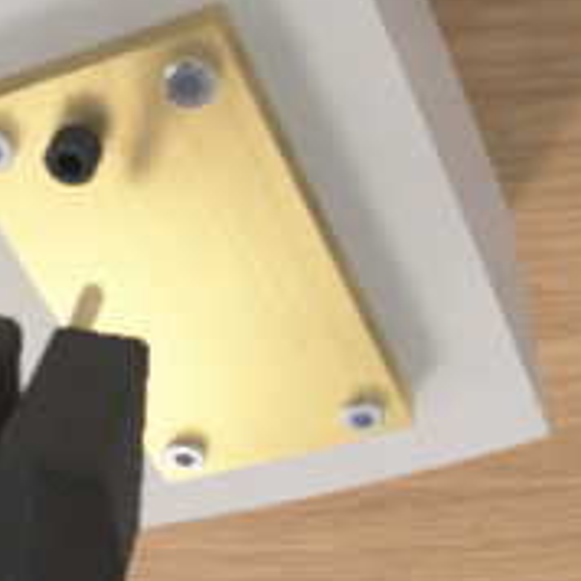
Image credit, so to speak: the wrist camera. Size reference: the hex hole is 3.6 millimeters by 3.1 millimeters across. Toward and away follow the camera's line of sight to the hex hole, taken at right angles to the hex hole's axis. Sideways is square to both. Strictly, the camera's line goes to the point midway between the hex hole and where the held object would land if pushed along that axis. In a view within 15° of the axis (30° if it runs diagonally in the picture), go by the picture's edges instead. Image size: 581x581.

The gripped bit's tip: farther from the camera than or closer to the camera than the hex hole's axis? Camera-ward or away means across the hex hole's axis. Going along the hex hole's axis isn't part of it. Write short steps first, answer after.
Leading end at x=93, y=291, hex hole at x=69, y=165
Gap along the axis ≈ 4.7 mm
Pushed straight in, it lands at x=101, y=267
Its miss has a component of 84.0 px farther from the camera
Scale that way ≈ 6.59 px/mm
Offset = 84.0 / 6.59 = 12.7 mm
Answer: farther
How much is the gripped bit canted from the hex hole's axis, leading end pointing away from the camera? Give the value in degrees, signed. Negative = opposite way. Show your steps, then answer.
If it were straight, the gripped bit would be seen about 41° from end-on
It's seen about 38° from end-on
Its tail end leans 41 - 38 = 3° closer to the camera, so its leading end points farther from the camera
Answer: 3
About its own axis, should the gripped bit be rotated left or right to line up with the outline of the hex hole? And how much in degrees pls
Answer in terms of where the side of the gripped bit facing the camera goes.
Hard to tell from this view: somewhere between 16 degrees left and 19 degrees right. I'd look again from closer, or from another side.
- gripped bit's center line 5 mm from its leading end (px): x=83, y=316
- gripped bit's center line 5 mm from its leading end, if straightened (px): x=84, y=318
